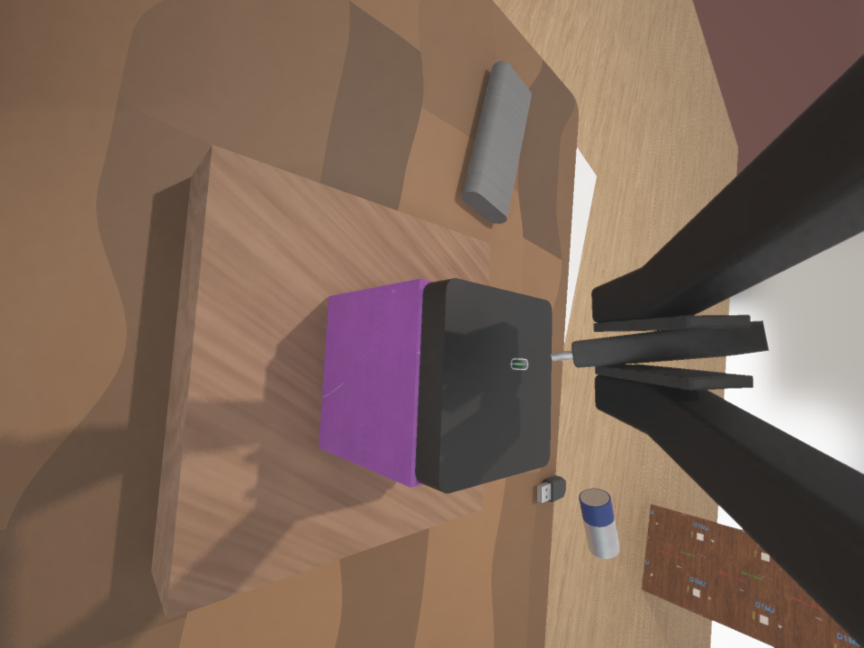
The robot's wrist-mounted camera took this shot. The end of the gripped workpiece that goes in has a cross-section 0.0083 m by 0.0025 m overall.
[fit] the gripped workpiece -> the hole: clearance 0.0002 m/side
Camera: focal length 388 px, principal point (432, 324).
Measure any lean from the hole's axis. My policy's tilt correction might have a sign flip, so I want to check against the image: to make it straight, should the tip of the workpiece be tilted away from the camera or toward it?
The tip should be tilted away from the camera.
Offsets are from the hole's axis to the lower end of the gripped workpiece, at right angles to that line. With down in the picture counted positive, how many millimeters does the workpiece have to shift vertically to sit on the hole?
3 mm
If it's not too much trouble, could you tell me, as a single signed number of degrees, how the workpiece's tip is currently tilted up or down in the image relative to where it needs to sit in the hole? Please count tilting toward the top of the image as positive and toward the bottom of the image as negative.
-6.9°
